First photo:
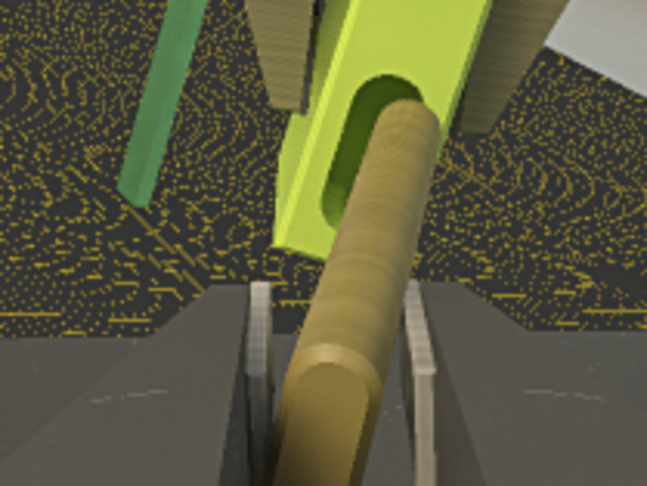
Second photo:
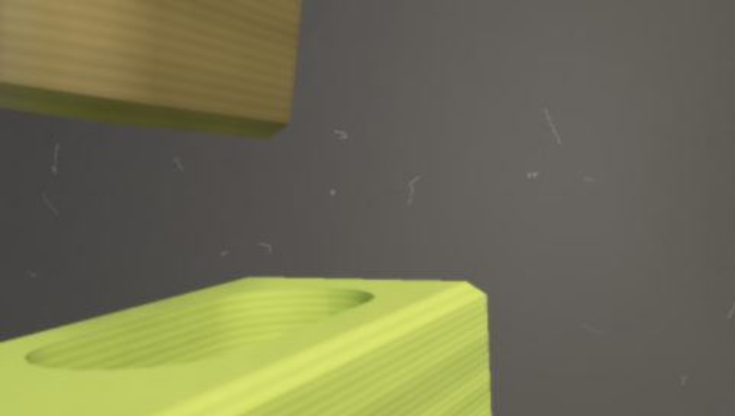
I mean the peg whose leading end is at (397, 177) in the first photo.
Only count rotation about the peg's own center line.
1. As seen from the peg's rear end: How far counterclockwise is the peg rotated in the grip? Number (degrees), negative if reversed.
-14
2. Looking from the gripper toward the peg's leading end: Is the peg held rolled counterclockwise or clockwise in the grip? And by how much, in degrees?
14° clockwise
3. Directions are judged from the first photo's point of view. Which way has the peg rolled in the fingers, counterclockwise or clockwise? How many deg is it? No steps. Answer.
14° clockwise
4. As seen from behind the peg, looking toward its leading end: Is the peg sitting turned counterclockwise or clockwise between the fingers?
Clockwise
